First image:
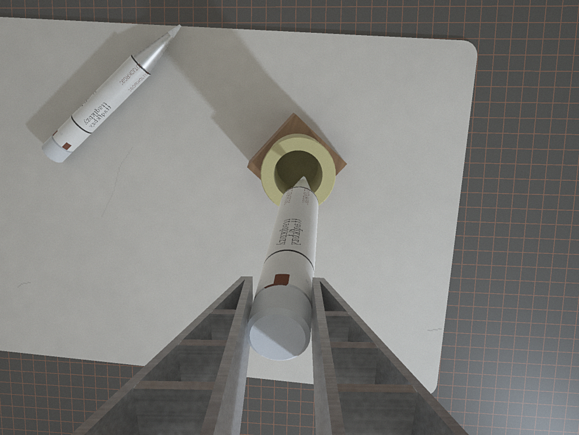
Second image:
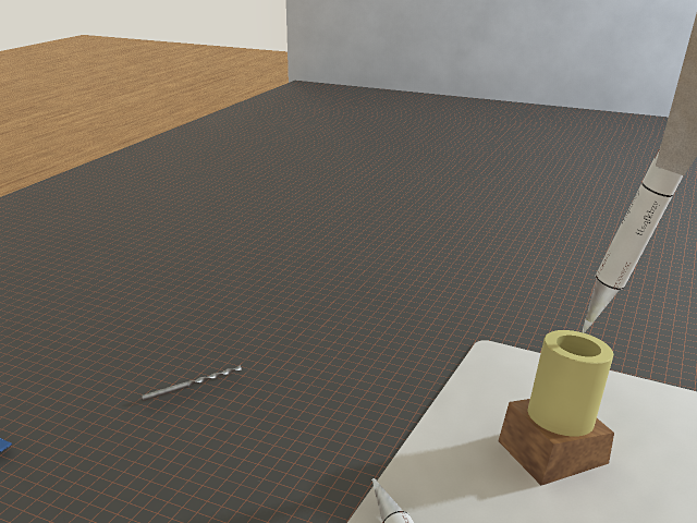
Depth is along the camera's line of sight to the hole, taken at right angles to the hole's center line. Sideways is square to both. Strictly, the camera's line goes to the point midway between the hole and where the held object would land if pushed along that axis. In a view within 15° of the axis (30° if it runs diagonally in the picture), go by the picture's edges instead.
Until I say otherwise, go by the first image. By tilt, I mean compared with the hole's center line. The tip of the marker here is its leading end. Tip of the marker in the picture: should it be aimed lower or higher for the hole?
lower
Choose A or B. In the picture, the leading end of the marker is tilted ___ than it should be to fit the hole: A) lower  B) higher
B
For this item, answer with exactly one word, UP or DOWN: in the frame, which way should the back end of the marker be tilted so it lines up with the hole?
UP
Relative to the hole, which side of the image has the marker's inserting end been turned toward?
Right
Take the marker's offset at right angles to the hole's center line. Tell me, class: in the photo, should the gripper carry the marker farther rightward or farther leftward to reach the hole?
It should carry it farther leftward.
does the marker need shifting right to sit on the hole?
no
